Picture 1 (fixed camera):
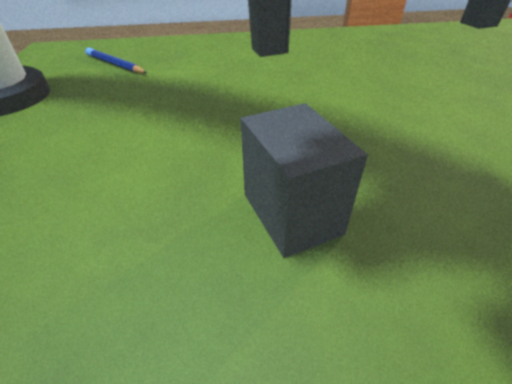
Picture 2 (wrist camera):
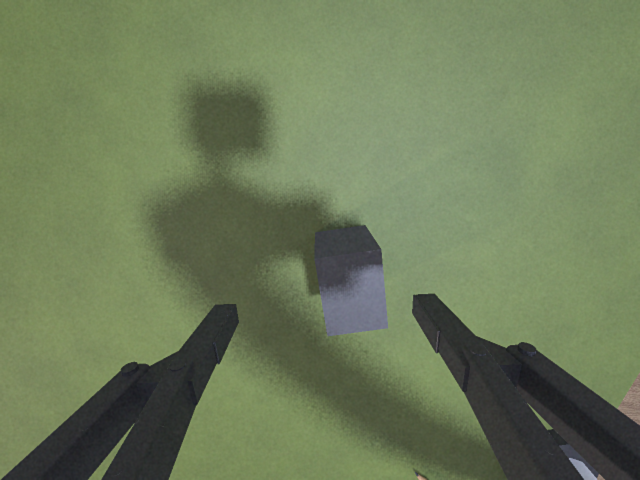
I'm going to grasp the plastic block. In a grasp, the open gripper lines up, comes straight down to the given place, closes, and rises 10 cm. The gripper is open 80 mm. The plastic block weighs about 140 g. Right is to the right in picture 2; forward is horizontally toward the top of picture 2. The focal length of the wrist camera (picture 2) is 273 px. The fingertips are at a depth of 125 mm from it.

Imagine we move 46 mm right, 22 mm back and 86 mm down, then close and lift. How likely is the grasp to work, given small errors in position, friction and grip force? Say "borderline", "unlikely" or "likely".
unlikely

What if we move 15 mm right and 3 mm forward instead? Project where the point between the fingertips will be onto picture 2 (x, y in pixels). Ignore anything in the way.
(358, 303)

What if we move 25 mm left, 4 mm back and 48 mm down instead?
(283, 273)

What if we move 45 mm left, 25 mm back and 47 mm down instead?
(253, 303)

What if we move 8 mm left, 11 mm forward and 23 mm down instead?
(309, 266)

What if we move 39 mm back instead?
(324, 377)

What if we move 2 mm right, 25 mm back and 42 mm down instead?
(325, 306)

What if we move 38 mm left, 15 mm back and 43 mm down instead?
(262, 292)

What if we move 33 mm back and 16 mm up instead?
(325, 393)
